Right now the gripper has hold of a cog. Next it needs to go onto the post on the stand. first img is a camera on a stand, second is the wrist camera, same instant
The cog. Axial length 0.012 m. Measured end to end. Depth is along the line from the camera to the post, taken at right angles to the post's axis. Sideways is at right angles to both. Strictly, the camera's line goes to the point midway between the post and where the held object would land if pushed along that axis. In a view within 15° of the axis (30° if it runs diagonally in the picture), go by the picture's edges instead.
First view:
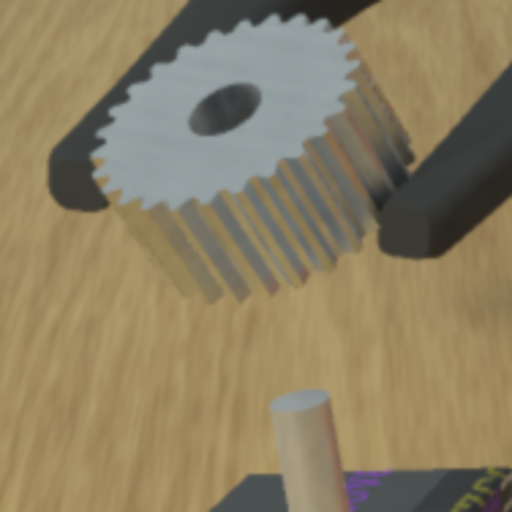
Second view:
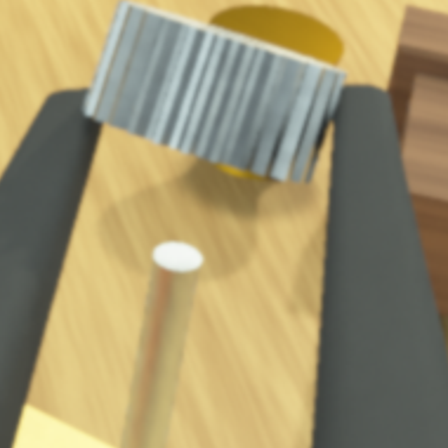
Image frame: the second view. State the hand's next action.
Tilt the cog's upper end 8° left and 26° towards the camera, pivoting on its leading end. Shift the cog 4.6 mm away from the camera. Then slide it straight on.
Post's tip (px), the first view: [299, 400]
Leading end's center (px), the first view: [285, 204]
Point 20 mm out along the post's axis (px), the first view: [259, 183]
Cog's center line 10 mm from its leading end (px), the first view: [233, 122]
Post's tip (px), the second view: [177, 256]
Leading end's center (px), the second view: [198, 146]
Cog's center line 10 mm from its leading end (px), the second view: [229, 51]
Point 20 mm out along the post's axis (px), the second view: [207, 94]
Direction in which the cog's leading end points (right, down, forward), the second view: [-0.31, 0.95, -0.01]
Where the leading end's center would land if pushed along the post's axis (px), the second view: [173, 281]
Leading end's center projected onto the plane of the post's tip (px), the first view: [317, 380]
